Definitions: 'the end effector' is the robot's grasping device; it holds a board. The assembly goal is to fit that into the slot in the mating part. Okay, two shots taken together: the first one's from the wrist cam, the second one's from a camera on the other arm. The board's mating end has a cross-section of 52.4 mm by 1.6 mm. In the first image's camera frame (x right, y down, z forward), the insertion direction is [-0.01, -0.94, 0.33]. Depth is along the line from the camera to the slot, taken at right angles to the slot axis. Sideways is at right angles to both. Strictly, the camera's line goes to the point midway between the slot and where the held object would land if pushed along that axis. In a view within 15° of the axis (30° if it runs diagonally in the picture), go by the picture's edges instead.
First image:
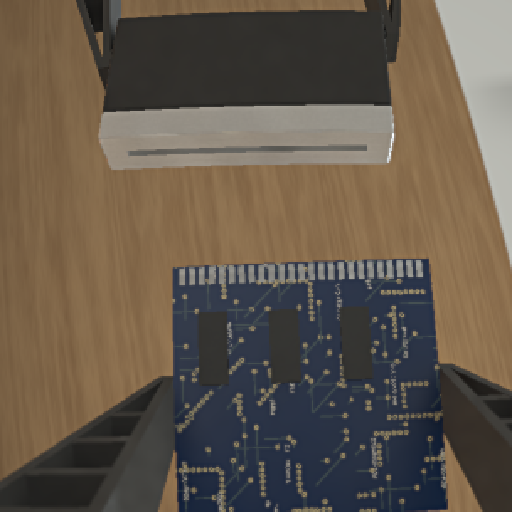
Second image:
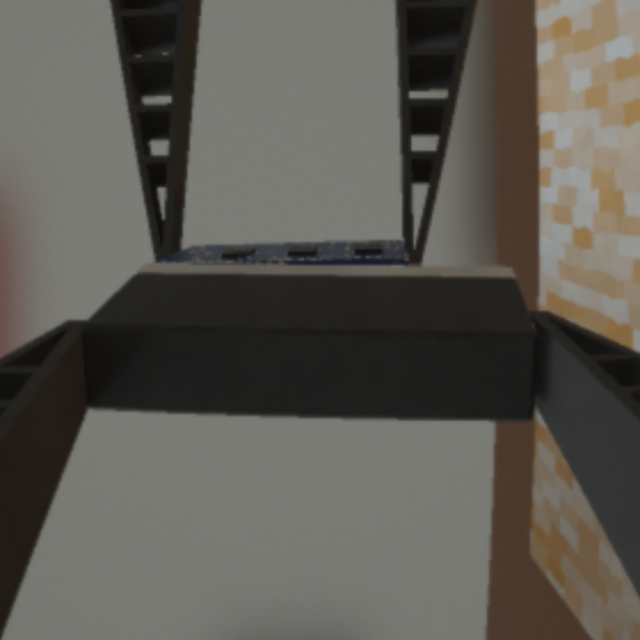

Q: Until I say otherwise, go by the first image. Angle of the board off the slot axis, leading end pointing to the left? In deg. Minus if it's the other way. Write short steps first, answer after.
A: Leading end at (301, 262)
30 mm back along its center line: (309, 410)
If it were straight, that would be at (303, 406)
The difference has a component of 6.6 px to the right
At about 5.21 px/mm, that's 6.6 / 5.21 = 1.3 mm
Its rear end leans asin(1.3 / 30) = 2° that way, so its leading end points to the left
Final answer: 2

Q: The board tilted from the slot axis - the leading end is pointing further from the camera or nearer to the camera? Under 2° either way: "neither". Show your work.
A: If it were straight, the board would be seen about 64° from end-on
It's seen about 73° from end-on
Its rear end leans 73 - 64 = 9° further from the camera, so its leading end points nearer to the camera
Final answer: nearer

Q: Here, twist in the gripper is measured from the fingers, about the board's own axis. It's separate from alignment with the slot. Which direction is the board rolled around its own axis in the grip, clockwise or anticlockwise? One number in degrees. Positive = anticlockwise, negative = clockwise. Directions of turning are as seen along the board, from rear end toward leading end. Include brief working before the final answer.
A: Across its leading end, its midline runs from (176, 267) to (425, 258)
Square in the fingers, that would run from (176, 268) to (425, 258)
So it's rolled about 1° clockwise
Final answer: -1

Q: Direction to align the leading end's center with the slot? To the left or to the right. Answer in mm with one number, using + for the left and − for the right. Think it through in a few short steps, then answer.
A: Leading end at (301, 262), slot at (246, 149)
Gap along the axis ≈ 27.7 mm
Pushed straight in, it lands at (300, 149)
Its miss has a component of 54.1 px to the right
Scale that way ≈ 4.57 px/mm
Offset = 54.1 / 4.57 = 11.8 mm
Final answer: 11.8

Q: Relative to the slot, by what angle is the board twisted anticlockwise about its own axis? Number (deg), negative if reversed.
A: -2
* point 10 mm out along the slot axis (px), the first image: (244, 188)
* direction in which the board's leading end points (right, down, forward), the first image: [-0.05, -0.98, 0.19]
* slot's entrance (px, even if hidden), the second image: (325, 301)
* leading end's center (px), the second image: (277, 264)
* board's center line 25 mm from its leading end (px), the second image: (287, 254)
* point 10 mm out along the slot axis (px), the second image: (330, 286)
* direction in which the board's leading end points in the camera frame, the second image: [-0.09, 0.08, -0.99]
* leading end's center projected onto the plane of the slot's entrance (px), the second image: (257, 302)

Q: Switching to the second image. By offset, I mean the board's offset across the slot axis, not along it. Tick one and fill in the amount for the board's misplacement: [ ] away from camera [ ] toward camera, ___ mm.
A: Away from camera, 4.8 mm

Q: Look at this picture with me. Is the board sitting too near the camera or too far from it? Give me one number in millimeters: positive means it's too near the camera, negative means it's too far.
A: -4.8 mm
